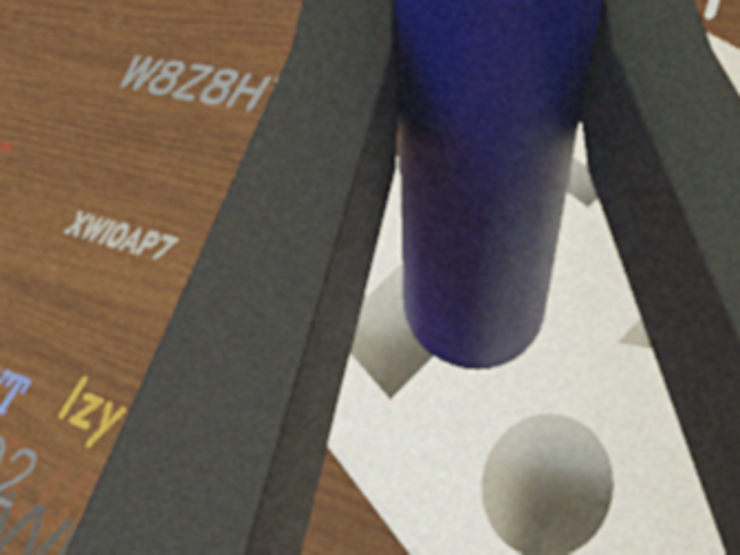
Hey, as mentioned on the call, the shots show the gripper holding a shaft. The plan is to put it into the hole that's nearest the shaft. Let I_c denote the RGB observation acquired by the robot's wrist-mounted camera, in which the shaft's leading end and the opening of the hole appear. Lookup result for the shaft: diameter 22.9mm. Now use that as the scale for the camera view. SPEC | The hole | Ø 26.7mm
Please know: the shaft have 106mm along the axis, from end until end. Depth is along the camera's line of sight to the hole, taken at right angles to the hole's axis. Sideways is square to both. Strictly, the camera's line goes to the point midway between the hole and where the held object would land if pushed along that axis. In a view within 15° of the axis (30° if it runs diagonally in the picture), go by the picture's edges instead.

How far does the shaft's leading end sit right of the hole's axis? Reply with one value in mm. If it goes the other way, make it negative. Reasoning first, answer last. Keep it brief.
Bottom at [474, 297], hole at [546, 482]
Gap along the axis ≈ 65.9 mm
Pushed straight in, it lands at [569, 468]
Its miss has a component of 27.2 px right
Scale that way ≈ 5.19 px/mm
Offset = 27.2 / 5.19 = 5.2 mm
So: 5.2
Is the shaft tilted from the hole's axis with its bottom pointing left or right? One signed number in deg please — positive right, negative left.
-14
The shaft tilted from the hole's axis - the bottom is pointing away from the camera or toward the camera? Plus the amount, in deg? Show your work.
Bottom at [474, 297]
50 mm back along its center line: [488, 111]
If it were straight, that would be at [366, 102]
The difference has a component of 58.2 px toward the camera
At about 5.83 px/mm, that's 58.2 / 5.83 = 10.0 mm
Its tail end leans asin(10.0 / 50) = 12° that way, so its bottom points away from the camera
So: 12° away
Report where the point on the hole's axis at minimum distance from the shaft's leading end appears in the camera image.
[445, 314]
